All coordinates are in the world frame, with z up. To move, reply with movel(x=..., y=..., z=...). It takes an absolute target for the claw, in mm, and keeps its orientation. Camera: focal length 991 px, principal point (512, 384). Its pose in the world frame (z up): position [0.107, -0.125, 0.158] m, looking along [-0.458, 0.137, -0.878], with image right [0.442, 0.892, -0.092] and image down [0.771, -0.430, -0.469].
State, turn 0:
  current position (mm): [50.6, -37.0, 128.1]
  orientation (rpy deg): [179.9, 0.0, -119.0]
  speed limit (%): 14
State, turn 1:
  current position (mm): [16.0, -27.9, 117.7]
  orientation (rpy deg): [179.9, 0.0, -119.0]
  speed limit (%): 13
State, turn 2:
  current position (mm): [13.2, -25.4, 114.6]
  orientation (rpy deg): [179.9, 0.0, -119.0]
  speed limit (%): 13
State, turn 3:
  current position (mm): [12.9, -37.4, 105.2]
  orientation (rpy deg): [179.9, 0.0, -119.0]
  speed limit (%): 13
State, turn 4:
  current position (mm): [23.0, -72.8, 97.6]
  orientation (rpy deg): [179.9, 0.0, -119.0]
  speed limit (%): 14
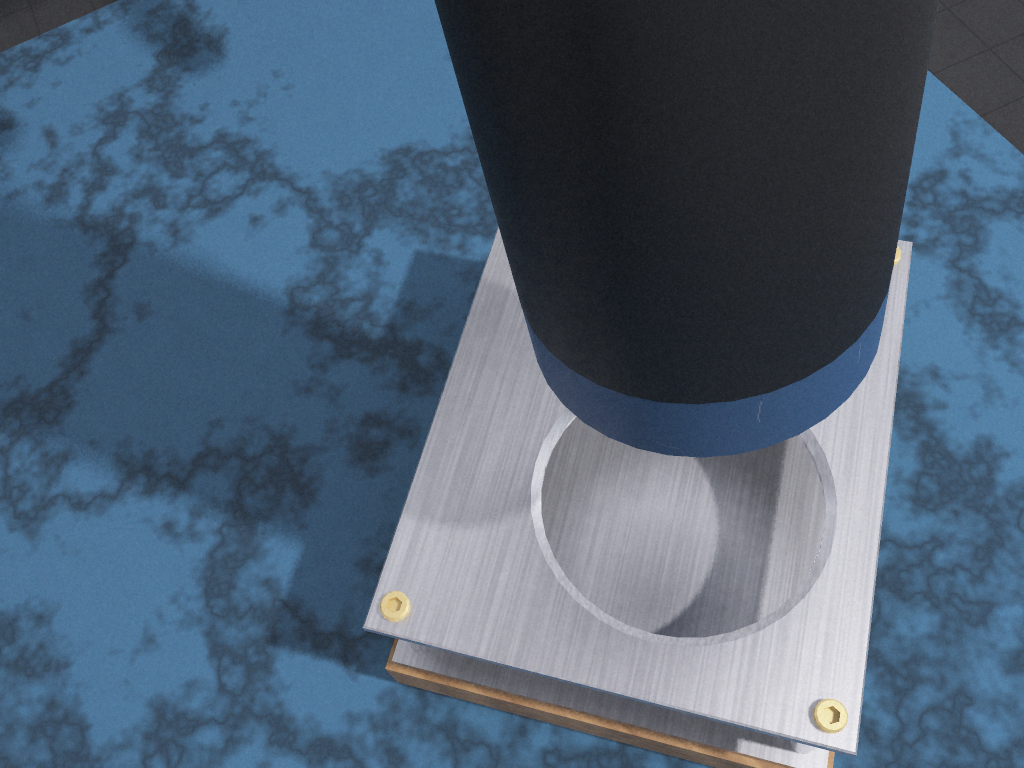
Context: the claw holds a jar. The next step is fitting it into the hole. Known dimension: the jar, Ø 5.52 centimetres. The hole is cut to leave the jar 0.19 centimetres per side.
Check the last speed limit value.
14%

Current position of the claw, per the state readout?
[23.0, -72.8, 97.6]
